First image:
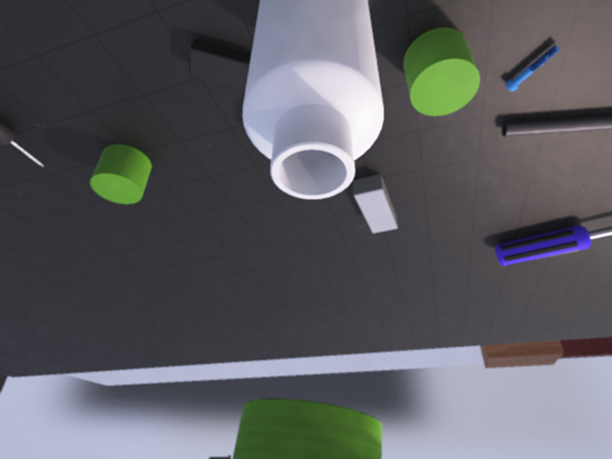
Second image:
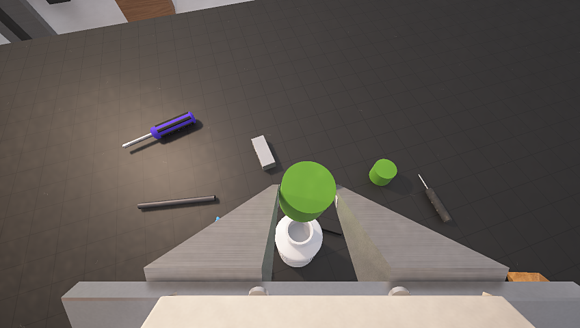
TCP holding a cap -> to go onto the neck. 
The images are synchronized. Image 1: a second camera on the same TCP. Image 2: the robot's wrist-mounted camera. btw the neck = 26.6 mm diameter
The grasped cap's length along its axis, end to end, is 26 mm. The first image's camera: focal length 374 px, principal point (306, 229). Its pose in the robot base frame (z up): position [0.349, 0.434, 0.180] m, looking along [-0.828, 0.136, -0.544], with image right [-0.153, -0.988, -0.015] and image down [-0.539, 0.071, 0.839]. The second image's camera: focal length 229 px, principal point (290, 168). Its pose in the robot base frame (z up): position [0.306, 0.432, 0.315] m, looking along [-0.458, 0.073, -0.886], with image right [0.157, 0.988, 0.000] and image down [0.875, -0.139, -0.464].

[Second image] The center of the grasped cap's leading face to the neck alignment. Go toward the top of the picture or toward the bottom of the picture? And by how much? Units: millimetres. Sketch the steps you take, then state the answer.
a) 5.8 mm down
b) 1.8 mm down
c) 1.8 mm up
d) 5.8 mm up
Leading end at (302, 198), neck at (299, 230)
Gap along the axis ≈ 68.0 mm
Pushed straight on, it lands at (299, 223)
Its miss has a component of 6.3 px toward the top of the picture
Scale that way ≈ 1.08 px/mm
Offset = 6.3 / 1.08 = 5.8 mm
Answer: a

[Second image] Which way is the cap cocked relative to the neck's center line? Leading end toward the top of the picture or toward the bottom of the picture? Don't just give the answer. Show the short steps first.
Leading end at (302, 198)
20 mm back along its center line: (307, 189)
If it were straight, that would be at (303, 187)
The difference has a component of 1.8 px toward the bottom of the picture
At about 1.56 px/mm, that's 1.8 / 1.56 = 1.2 mm
Its rear end leans asin(1.2 / 20) = 3° that way, so its leading end points toward the top of the picture
Answer: up

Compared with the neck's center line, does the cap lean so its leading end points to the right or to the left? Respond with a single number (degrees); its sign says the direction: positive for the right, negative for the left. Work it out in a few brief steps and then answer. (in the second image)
Leading end at (302, 198)
20 mm back along its center line: (307, 189)
If it were straight, that would be at (303, 187)
The difference has a component of 3.7 px to the right
At about 1.68 px/mm, that's 3.7 / 1.68 = 2.2 mm
Its rear end leans asin(2.2 / 20) = 6° that way, so its leading end points to the left
Answer: -6

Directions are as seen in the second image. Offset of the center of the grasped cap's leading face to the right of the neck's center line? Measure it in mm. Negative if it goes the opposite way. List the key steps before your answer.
Leading end at (302, 198), neck at (299, 230)
Gap along the axis ≈ 68.0 mm
Pushed straight on, it lands at (299, 223)
Its miss has a component of 0.3 px to the left
Scale that way ≈ 1.07 px/mm
Offset = 0.3 / 1.07 = 0.3 mm
Answer: -0.3
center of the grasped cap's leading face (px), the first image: (311, 416)
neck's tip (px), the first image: (312, 174)
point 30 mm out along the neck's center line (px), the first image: (311, 258)
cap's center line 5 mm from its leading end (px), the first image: (309, 440)
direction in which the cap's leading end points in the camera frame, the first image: [0.12, -0.80, 0.59]
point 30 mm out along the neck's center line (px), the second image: (300, 221)
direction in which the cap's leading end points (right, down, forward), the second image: [-0.11, 0.41, 0.91]
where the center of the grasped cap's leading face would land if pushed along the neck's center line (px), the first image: (312, 186)
